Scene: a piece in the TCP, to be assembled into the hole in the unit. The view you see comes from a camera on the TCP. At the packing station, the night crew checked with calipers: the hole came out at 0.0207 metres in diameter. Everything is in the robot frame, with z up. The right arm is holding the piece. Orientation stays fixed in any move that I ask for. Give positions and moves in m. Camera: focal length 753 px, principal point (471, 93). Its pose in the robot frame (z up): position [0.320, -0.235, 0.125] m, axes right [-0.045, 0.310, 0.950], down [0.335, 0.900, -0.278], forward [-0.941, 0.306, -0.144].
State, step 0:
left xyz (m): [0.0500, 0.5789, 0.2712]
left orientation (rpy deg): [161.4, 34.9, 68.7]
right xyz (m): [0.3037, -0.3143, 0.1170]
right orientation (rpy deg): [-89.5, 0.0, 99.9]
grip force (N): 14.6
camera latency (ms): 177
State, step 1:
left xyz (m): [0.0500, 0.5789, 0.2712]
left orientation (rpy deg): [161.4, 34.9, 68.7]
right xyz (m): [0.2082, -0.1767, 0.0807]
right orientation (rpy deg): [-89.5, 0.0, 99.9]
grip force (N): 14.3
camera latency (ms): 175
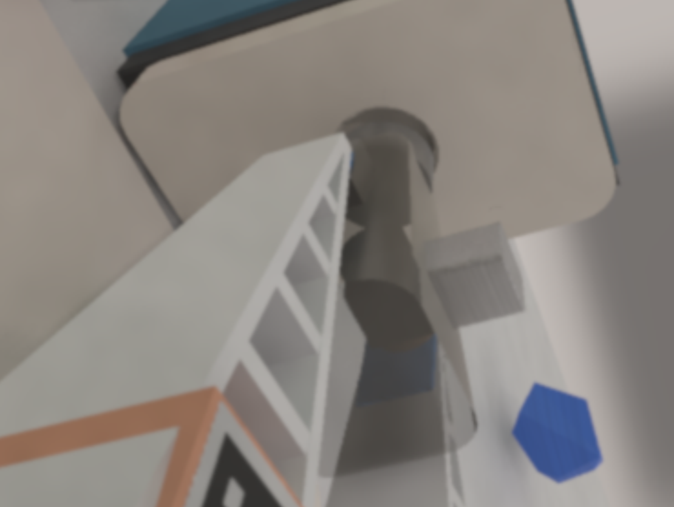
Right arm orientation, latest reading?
[-89.5, 0.0, 99.9]
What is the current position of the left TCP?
[0.0500, 0.5789, 0.2712]
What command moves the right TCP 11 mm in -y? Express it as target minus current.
[0.0000, -0.0110, 0.0000]
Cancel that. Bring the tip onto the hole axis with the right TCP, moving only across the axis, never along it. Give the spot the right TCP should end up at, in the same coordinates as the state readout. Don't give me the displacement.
[0.2082, -0.1768, 0.0804]
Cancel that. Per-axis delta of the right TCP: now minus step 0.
[-0.0955, 0.1376, -0.0363]
